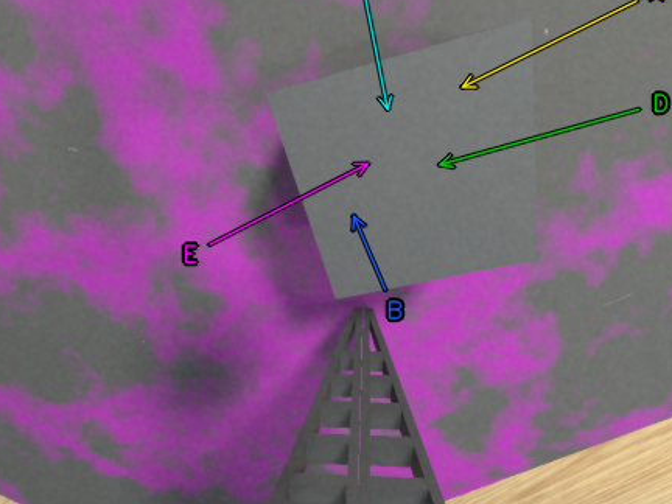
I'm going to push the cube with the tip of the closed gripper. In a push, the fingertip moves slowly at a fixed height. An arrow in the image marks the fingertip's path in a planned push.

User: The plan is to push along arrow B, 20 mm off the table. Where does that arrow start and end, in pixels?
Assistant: From (385, 290) to (353, 216)

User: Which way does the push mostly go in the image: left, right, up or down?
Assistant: up

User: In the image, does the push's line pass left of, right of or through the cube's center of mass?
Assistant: Left of it

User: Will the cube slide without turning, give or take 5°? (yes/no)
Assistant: no
